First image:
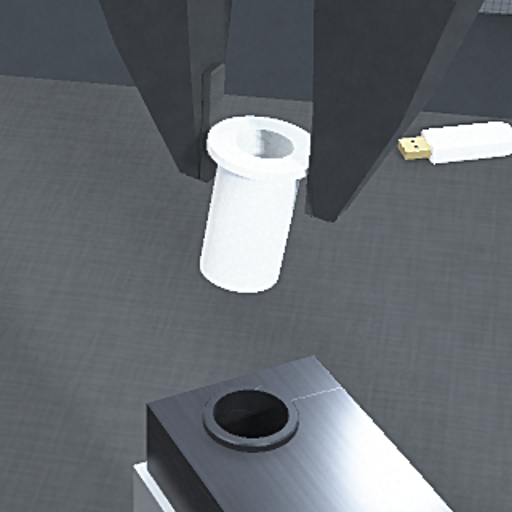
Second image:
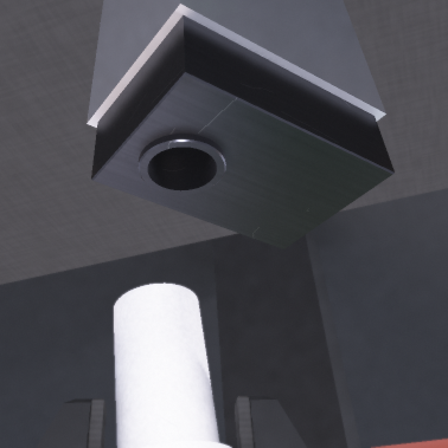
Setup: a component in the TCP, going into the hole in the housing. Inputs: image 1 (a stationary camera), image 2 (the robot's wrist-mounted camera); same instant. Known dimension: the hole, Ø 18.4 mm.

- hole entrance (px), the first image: (250, 413)
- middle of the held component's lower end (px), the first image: (239, 269)
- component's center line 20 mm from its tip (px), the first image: (254, 194)
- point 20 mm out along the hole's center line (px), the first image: (255, 348)
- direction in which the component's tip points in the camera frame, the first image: [-0.08, 0.77, 0.63]
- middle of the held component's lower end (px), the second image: (156, 307)
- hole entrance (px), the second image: (182, 169)
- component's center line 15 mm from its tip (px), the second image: (162, 378)
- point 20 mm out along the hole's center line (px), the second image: (183, 235)
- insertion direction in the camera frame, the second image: [-0.02, -0.71, 0.71]
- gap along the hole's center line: 39 mm
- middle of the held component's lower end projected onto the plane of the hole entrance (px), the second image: (158, 165)
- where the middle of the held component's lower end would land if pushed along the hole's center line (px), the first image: (232, 400)

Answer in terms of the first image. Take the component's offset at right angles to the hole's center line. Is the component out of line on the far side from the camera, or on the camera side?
On the far side from the camera, 5 mm.

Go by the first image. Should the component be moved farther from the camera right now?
No

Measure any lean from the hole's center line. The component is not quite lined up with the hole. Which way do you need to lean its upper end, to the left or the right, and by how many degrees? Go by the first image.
To the left, 7.0°

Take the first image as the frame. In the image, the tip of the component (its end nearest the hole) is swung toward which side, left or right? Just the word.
left

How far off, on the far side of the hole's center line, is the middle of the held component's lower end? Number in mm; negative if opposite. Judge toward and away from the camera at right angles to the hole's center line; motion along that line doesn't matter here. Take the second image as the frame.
-2

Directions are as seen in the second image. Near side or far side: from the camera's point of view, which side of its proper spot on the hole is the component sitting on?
Near side

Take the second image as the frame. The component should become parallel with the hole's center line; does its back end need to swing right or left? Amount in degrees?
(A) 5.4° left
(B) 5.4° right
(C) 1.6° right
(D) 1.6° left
A

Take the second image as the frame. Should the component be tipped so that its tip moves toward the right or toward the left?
Its tip should move toward the right.
